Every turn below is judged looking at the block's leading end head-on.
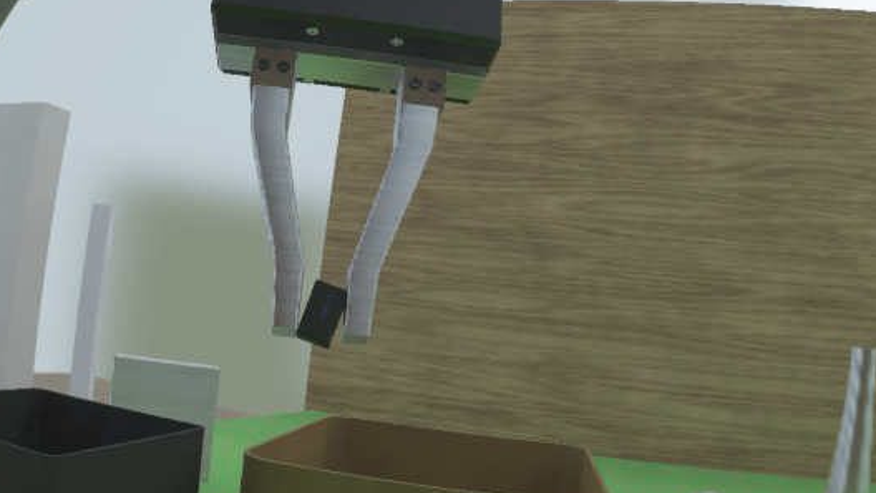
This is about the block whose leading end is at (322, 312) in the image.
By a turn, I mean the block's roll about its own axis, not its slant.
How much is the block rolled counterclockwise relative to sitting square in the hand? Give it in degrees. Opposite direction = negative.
-15
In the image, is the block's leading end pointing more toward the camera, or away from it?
toward
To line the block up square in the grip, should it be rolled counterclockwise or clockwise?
counterclockwise
